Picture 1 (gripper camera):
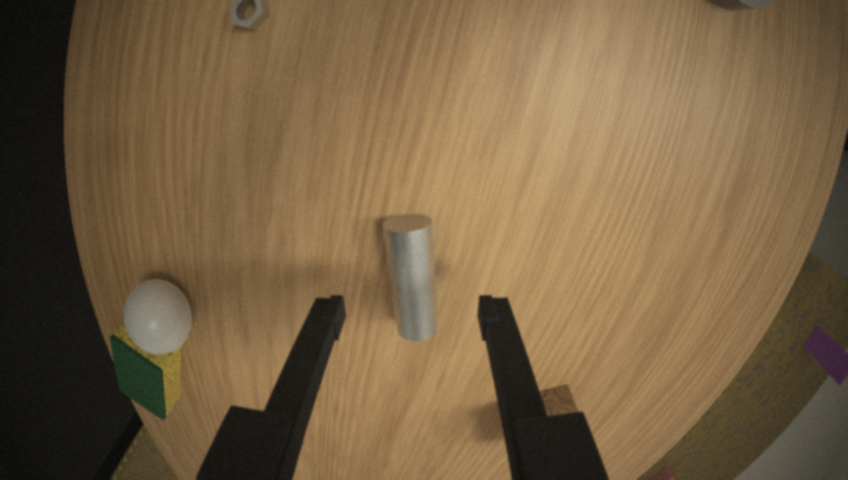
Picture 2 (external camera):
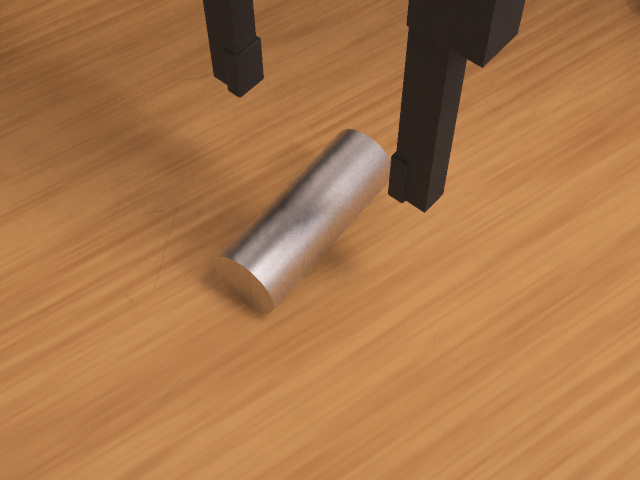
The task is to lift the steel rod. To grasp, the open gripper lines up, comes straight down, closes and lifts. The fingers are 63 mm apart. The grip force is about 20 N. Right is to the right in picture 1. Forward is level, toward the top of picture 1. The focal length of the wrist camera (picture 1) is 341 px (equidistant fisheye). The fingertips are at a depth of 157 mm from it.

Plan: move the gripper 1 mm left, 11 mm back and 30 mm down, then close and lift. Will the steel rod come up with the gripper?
No

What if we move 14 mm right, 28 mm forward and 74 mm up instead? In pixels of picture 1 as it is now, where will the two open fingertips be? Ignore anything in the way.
[328, 381] and [573, 375]

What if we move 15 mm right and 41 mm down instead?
[385, 266] and [494, 265]

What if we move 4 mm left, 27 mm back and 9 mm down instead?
[346, 336] and [463, 337]

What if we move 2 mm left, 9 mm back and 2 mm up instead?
[342, 323] and [472, 324]
